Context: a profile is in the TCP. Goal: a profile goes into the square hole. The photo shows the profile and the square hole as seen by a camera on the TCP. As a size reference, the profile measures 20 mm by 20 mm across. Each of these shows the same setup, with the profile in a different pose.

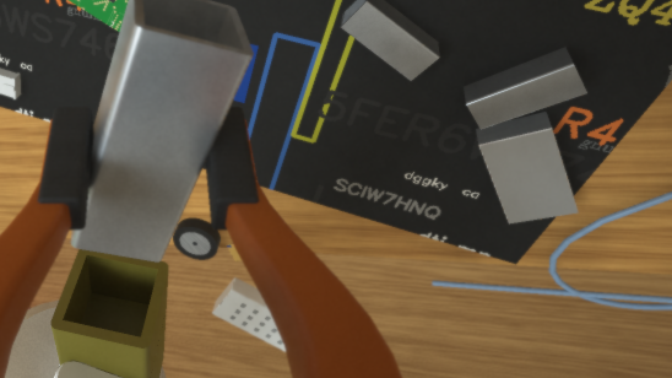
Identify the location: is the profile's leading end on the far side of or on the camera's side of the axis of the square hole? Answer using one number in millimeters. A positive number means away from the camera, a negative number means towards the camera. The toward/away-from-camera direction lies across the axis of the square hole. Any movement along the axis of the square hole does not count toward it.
-2.6
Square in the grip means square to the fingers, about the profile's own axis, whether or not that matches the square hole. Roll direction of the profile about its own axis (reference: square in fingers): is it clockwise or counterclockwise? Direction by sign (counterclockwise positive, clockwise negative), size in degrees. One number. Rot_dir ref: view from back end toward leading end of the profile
2
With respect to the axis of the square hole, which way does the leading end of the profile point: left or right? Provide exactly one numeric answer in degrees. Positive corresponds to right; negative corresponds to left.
-16
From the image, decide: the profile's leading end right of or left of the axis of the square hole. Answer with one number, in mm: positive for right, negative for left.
2.4
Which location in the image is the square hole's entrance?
(112, 293)
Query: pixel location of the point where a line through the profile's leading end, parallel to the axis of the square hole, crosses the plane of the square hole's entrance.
(121, 301)

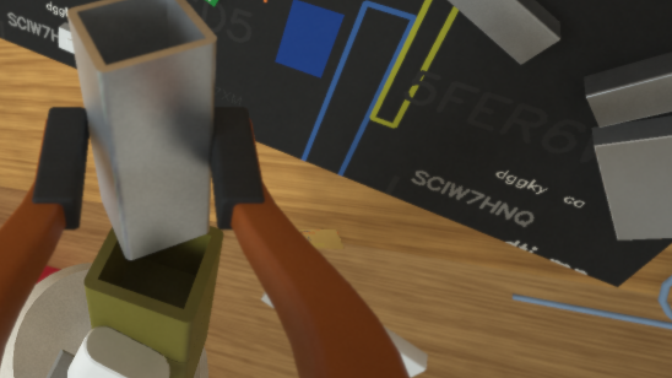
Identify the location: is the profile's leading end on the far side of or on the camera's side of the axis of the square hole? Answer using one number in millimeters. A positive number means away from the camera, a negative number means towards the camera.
5.6
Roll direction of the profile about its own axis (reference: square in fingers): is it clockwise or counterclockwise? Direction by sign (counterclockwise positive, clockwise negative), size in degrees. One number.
21
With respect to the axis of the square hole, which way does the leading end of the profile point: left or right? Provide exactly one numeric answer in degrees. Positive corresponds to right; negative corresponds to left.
3
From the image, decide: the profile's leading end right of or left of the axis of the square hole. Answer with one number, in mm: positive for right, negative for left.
-0.7
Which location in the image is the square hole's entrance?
(156, 256)
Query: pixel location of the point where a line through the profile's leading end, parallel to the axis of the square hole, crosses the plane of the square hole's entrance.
(153, 236)

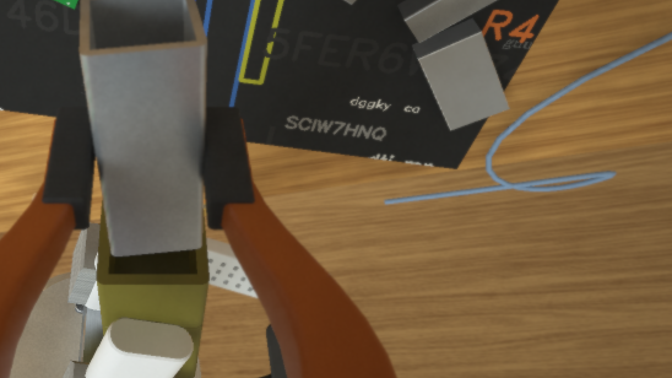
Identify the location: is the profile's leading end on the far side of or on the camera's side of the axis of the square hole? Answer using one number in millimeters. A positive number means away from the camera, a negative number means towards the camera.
-2.8
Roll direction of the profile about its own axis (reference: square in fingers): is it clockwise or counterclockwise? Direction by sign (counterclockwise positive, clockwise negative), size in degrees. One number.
5
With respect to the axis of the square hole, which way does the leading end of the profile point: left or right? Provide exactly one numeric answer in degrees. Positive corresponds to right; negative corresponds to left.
3
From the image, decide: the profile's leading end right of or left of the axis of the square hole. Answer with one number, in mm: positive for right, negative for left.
0.1
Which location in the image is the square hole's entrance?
(152, 237)
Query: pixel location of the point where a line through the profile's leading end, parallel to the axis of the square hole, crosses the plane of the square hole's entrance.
(153, 246)
